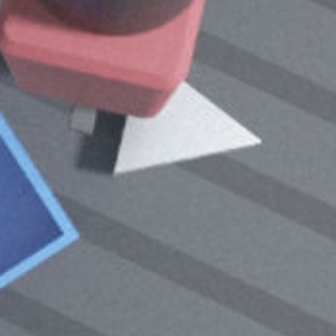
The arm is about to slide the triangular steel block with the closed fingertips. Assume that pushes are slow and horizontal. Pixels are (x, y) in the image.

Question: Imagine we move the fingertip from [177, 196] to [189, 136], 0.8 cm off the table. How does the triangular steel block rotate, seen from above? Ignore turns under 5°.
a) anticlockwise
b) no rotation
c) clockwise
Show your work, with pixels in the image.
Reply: In the image, it goes mostly up.
The center of mass is at [170, 124].
The push's line passes right of the center of mass.
Pushing up, right of the center of mass, turns it counterclockwise.
Answer: a
